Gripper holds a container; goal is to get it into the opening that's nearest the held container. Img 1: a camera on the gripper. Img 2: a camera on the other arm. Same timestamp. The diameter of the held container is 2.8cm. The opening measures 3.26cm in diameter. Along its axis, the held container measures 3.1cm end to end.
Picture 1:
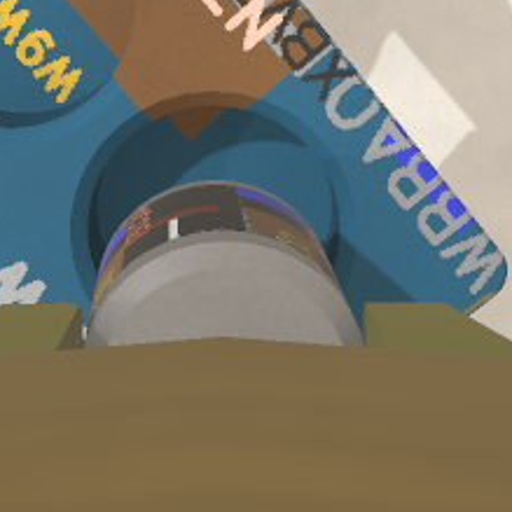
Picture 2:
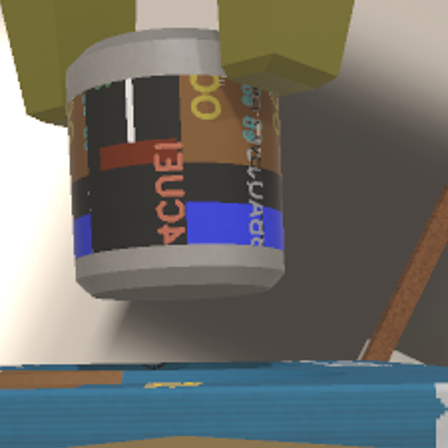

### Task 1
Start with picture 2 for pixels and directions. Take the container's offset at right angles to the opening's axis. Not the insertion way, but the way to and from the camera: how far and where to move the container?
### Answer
3.1 mm closer to the camera

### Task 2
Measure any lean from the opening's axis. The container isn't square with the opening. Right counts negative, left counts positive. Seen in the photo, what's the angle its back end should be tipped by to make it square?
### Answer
-2°

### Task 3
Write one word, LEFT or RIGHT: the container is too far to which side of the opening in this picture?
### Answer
RIGHT

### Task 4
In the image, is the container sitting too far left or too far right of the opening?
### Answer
Right

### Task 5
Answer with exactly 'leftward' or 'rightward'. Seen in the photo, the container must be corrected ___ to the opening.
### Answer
leftward

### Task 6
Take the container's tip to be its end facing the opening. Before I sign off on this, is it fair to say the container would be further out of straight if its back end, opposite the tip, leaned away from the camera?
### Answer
Yes

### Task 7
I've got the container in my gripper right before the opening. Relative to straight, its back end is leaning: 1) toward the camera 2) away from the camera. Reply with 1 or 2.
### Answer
2

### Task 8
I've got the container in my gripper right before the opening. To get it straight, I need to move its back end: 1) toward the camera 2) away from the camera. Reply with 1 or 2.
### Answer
1
